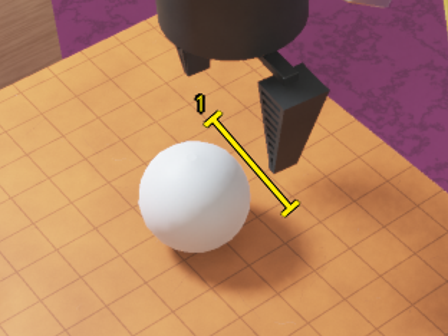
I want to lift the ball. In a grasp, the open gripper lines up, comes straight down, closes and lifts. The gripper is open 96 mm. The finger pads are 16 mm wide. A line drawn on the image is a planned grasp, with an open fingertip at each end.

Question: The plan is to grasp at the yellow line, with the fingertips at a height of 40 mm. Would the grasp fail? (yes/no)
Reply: yes
